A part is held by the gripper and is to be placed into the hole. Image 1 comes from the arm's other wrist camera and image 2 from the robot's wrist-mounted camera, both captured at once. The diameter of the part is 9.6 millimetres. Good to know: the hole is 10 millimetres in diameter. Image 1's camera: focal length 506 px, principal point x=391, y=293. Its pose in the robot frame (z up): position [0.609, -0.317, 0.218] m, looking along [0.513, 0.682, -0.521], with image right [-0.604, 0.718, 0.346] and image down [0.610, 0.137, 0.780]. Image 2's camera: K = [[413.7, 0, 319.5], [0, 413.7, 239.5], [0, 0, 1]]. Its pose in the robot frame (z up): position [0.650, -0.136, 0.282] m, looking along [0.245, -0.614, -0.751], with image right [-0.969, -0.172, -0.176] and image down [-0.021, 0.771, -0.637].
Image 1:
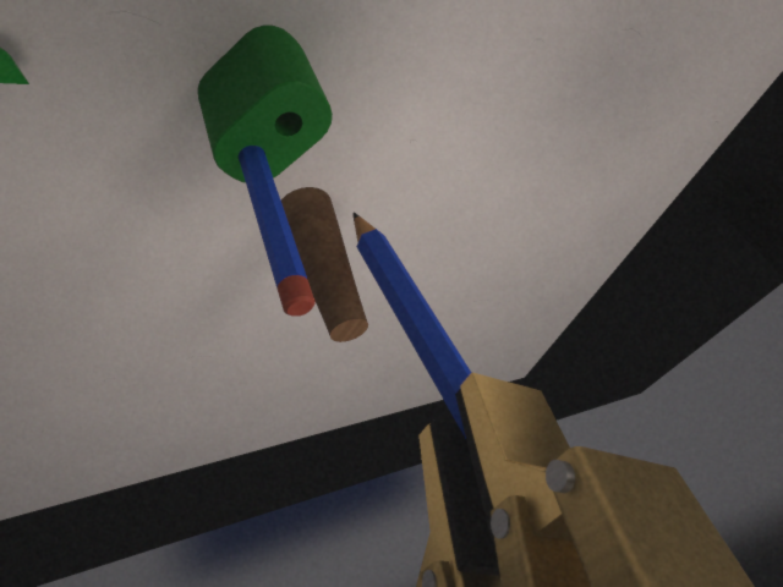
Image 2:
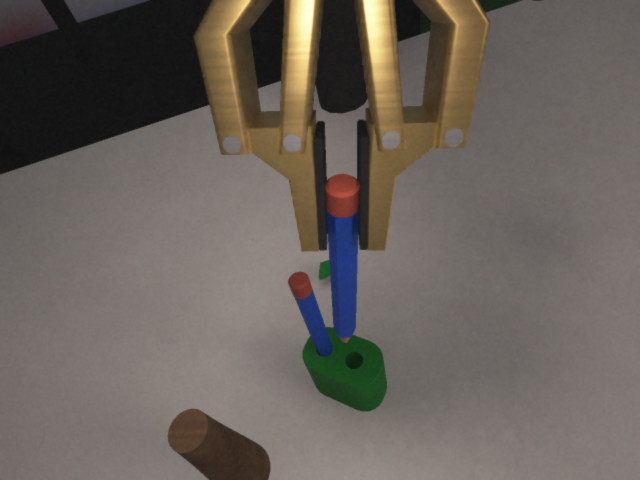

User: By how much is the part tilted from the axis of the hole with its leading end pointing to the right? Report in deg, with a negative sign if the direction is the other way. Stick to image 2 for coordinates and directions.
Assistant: -7
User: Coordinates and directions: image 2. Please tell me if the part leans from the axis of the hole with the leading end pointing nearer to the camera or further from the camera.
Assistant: further
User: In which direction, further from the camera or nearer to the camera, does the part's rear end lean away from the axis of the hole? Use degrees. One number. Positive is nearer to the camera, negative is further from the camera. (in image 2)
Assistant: 2
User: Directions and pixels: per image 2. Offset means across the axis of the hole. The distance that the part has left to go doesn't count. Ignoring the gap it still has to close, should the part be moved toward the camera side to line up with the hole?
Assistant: No
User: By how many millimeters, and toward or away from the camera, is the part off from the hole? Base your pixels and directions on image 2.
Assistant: 11 mm toward the camera.
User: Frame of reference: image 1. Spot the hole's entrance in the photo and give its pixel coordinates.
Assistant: x=288, y=124
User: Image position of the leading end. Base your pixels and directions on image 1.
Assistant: x=354, y=213
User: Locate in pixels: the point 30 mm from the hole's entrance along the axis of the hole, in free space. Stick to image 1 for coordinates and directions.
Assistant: x=310, y=180
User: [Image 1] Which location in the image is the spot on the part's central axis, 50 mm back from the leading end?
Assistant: x=422, y=327
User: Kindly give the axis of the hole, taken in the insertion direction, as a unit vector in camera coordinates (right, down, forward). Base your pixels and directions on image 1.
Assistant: [-0.35, -0.78, 0.52]
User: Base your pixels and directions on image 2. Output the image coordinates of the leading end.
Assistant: x=345, y=343
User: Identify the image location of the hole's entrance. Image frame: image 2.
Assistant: x=354, y=360
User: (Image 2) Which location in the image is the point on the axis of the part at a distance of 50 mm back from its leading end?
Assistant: x=343, y=281
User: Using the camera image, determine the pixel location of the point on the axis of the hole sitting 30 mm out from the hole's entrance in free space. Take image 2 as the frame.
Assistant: x=347, y=335
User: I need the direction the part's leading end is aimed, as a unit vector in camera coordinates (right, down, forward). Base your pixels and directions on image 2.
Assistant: [0.05, 0.64, 0.77]
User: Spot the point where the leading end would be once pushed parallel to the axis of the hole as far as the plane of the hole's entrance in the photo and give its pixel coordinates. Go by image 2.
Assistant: x=355, y=380
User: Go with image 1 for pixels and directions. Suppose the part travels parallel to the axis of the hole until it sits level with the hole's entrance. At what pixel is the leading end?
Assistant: x=317, y=130
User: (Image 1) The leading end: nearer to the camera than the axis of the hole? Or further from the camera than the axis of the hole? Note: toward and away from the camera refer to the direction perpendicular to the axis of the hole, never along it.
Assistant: further
